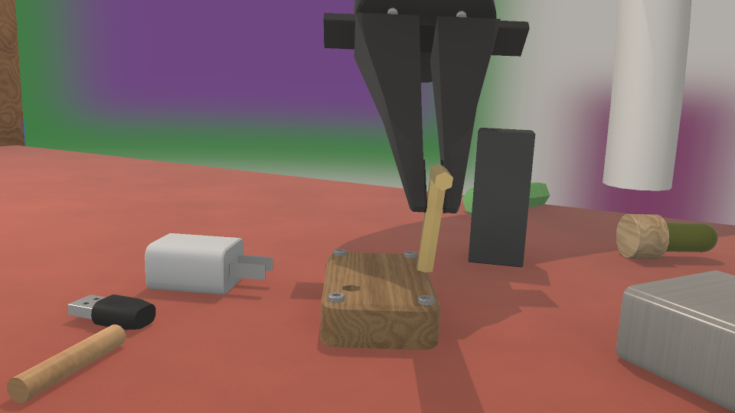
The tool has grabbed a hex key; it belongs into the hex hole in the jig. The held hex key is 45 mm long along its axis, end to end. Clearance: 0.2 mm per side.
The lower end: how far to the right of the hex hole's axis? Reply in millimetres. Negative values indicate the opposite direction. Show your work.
Lower end at [424, 270], hex hole at [351, 288]
Gap along the axis ≈ 2.0 mm
Pushed straight in, it lands at [424, 274]
Its miss has a component of 71.7 px to the right
Scale that way ≈ 2.5 px/mm
Offset = 71.7 / 2.5 = 28.7 mm
Answer: 28.7
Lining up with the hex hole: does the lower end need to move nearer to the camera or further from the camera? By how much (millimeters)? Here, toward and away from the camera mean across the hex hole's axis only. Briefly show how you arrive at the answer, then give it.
Lower end at [424, 270], hex hole at [351, 288]
Gap along the axis ≈ 2.0 mm
Pushed straight in, it lands at [424, 274]
Its miss has a component of 17.3 px further from the camera
Scale that way ≈ 0.78 px/mm
Offset = 17.3 / 0.78 = 22.2 mm
Answer: 22.2 mm nearer
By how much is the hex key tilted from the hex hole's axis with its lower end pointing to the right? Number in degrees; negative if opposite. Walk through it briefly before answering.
Lower end at [424, 270]
30 mm back along its center line: [435, 200]
If it were straight, that would be at [428, 199]
The difference has a component of 6.2 px to the right
At about 2.47 px/mm, that's 6.2 / 2.47 = 2.5 mm
Its top leans asin(2.5 / 30) = 5° that way, so its lower end points to the left
Answer: -5
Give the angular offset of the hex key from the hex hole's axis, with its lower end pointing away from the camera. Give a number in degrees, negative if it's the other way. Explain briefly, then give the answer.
If it were straight, the hex key would be seen about 73° from end-on
It's seen about 71° from end-on
Its top leans 73 - 71 = 2° nearer to the camera, so its lower end points further from the camera
Answer: 2
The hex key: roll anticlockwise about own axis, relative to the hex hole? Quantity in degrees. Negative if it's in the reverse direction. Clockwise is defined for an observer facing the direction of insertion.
0
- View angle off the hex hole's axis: 71 degrees
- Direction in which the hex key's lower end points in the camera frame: [-0.12, 0.96, 0.24]
